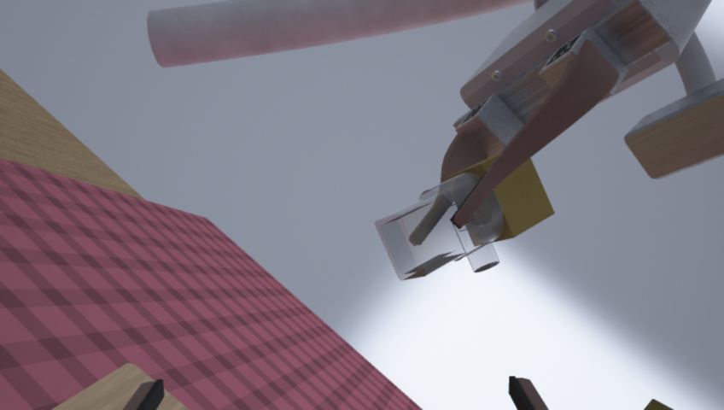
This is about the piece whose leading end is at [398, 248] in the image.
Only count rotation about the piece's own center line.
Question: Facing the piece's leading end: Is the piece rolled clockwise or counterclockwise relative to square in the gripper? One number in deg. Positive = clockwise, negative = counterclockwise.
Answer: 5

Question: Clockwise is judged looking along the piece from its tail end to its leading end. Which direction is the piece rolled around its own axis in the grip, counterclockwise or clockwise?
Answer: Counterclockwise

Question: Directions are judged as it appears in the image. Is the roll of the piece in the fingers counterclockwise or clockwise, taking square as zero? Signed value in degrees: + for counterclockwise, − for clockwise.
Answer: -5

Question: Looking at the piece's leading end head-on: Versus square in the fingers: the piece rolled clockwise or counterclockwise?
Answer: Clockwise

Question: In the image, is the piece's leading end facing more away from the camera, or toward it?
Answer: Toward
